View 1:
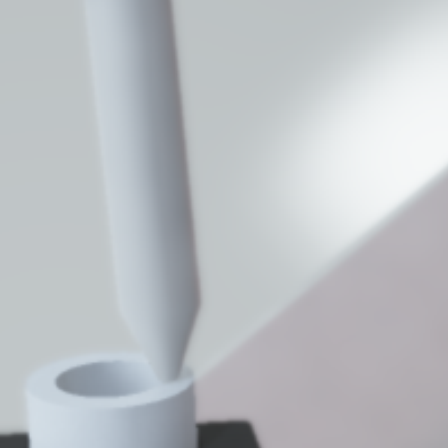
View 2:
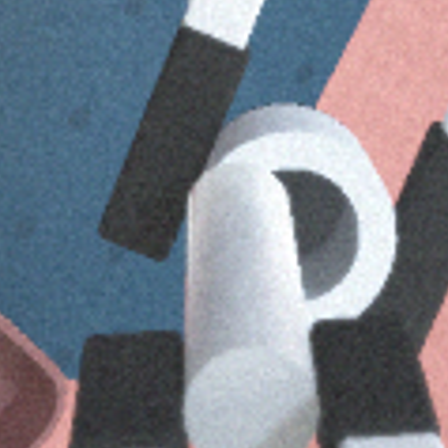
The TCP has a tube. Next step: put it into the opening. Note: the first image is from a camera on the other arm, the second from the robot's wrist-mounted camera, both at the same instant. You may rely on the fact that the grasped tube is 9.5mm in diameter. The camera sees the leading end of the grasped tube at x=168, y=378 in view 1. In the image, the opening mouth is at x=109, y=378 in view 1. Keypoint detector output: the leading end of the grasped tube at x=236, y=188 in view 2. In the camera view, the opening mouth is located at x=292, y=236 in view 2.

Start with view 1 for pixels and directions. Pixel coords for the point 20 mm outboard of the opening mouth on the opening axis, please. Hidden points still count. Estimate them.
x=100, y=210

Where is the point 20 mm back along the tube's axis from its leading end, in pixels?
x=150, y=205

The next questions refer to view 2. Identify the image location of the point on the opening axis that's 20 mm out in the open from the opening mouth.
x=300, y=269

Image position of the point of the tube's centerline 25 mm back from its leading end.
x=241, y=262

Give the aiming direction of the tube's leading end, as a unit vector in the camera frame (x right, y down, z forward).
[0.00, -0.32, 0.95]

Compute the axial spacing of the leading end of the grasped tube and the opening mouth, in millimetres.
0.3

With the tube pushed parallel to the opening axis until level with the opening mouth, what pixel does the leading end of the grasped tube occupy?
x=236, y=188

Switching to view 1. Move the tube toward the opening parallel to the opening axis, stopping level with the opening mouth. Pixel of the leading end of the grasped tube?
x=168, y=381

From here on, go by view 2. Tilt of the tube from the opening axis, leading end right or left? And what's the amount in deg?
1° left

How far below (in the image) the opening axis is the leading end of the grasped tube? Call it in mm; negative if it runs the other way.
-4.6

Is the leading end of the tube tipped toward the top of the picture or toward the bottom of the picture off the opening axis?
Up

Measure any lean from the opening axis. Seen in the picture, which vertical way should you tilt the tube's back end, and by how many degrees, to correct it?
Up, 7°

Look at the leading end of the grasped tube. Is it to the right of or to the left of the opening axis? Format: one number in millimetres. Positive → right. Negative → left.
-5.4

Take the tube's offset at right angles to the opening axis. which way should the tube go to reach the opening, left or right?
right

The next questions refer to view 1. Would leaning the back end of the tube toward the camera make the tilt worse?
No
